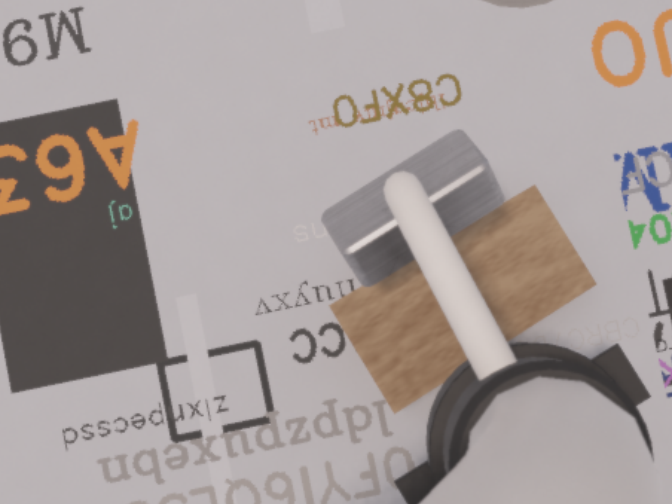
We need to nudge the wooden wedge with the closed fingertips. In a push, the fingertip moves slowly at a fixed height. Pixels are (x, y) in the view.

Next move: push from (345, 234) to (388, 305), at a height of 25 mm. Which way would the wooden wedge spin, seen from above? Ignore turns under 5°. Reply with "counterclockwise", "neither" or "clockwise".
counterclockwise
